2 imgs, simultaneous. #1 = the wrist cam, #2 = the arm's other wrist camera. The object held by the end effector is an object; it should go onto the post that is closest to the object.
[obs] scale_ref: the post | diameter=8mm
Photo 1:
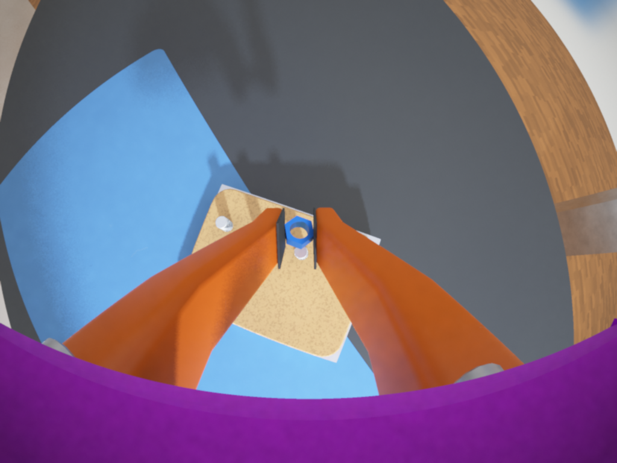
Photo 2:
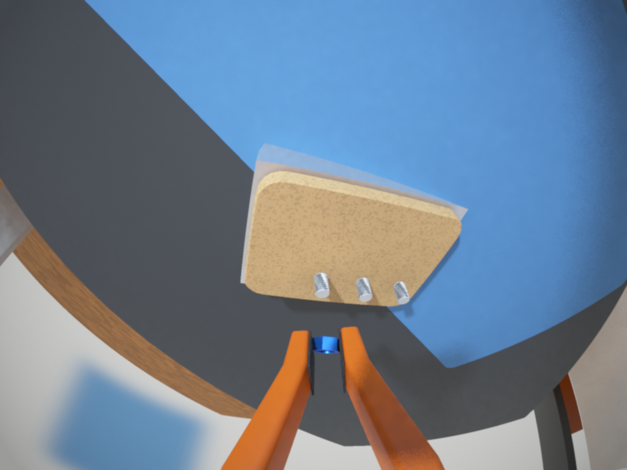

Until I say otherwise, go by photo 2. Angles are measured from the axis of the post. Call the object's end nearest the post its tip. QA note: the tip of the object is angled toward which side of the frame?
Right

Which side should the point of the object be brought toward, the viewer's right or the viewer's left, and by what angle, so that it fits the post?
The viewer's left, 7.7°

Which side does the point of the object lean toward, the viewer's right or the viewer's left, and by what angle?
The viewer's right, 7.7°

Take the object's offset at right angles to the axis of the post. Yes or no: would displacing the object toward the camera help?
Yes

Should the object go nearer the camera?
Yes

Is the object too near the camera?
No

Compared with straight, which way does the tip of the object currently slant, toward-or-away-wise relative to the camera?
Toward the camera
